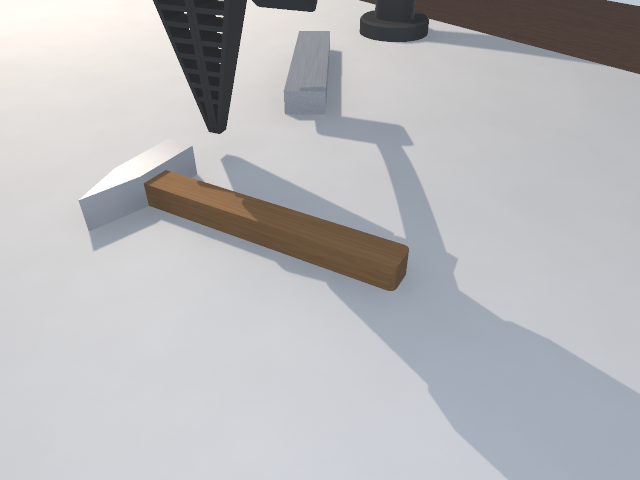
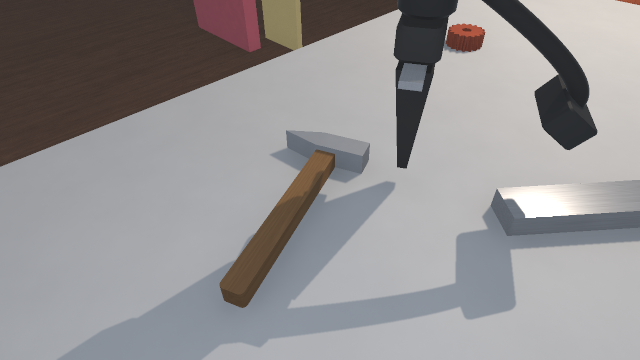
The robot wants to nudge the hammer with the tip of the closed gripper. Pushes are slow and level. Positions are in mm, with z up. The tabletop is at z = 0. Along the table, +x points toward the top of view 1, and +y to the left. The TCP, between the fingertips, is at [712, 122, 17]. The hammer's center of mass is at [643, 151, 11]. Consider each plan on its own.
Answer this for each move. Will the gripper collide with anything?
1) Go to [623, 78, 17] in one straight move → No.
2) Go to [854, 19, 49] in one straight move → No.
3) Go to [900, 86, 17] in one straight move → No.
